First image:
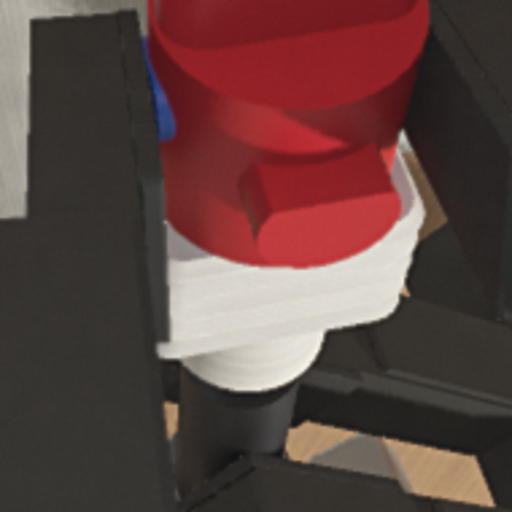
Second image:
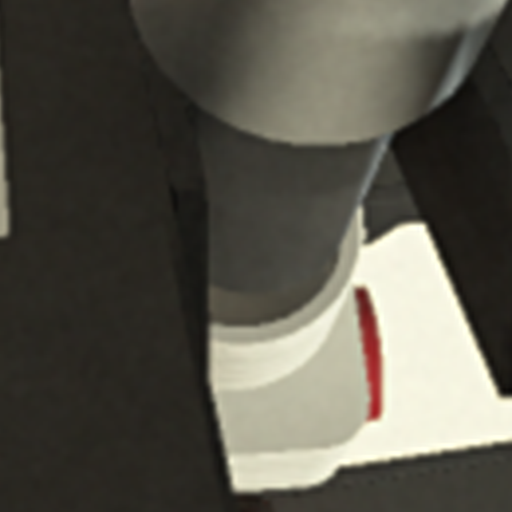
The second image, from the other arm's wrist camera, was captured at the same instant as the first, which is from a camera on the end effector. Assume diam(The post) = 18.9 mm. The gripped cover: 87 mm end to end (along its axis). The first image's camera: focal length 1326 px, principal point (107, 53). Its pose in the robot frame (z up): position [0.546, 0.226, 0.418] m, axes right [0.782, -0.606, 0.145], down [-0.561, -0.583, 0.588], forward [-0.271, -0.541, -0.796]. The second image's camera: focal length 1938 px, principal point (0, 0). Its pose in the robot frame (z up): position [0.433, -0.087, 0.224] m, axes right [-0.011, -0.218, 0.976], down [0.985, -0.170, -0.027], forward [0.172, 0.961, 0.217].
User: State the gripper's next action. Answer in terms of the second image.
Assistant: It's lined up and straight, so guide it straight on.
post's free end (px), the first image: (242, 352)
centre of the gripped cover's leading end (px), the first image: (243, 317)
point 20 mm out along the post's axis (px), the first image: (251, 285)
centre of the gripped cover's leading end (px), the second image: (236, 223)
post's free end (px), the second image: (248, 191)
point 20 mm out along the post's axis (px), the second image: (229, 256)
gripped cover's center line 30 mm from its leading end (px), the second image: (215, 308)
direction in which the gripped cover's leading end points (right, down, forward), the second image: [-0.03, -0.42, -0.91]
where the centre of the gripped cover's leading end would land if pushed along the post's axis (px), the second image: (247, 185)
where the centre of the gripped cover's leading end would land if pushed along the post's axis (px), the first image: (238, 353)
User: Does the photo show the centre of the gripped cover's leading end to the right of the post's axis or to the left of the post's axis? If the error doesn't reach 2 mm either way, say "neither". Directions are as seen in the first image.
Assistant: neither
